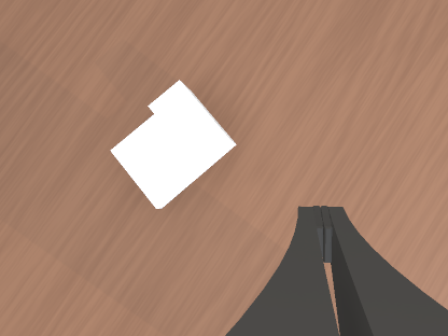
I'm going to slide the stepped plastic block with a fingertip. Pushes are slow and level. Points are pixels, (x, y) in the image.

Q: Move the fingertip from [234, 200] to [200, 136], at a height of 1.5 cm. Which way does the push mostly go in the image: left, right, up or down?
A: up

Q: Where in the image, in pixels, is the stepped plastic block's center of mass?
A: [181, 139]

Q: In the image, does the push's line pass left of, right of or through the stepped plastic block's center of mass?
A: Right of it

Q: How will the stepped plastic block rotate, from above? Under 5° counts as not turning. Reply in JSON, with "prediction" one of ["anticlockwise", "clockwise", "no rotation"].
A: {"prediction": "anticlockwise"}
